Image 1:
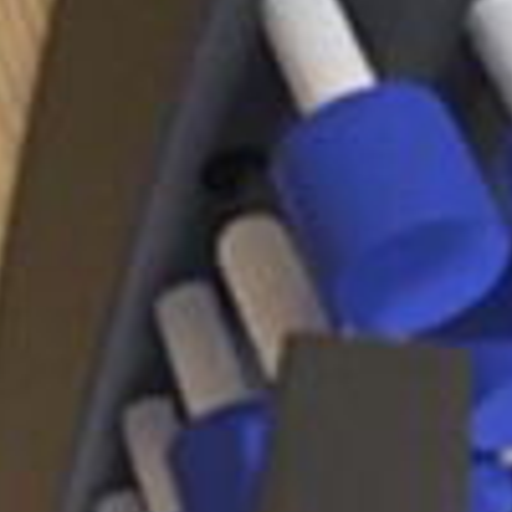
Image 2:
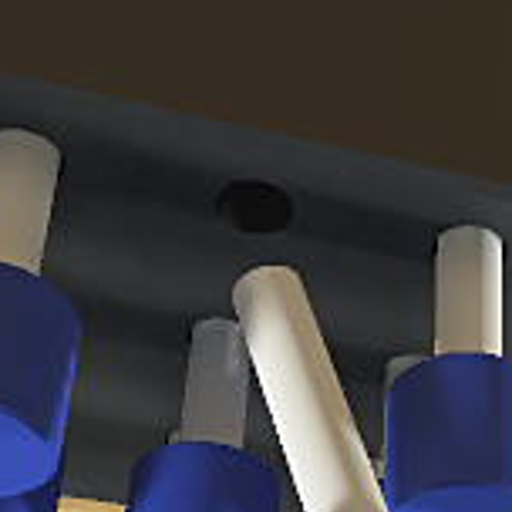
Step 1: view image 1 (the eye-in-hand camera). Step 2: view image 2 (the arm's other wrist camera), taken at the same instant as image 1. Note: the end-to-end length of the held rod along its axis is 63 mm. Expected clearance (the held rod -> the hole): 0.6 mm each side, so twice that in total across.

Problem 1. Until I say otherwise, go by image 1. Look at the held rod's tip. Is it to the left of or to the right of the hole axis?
Left

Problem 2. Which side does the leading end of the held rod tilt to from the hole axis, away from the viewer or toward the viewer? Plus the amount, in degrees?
Away, 19°

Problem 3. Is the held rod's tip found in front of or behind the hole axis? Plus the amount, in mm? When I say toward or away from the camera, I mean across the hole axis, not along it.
In front, 3 mm
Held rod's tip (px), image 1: (252, 246)
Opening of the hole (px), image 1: (234, 170)
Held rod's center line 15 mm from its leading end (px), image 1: (289, 323)
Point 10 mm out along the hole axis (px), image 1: (258, 236)
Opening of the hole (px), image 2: (254, 207)
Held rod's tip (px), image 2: (266, 291)
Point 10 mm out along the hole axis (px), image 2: (247, 279)
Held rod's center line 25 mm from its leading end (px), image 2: (335, 479)
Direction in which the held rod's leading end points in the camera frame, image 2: [-0.34, -0.81, 0.49]
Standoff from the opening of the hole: 13 mm
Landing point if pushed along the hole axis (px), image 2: (275, 197)
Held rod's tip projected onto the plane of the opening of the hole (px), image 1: (220, 160)

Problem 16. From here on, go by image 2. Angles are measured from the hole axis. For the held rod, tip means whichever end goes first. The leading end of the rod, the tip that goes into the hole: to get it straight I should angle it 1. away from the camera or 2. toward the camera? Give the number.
2

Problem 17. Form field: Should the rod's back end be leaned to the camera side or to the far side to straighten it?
The back end should be leaned 5° to the far side.

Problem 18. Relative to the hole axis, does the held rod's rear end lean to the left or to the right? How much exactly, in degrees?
Right, 19°

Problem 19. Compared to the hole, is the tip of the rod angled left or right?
Left.
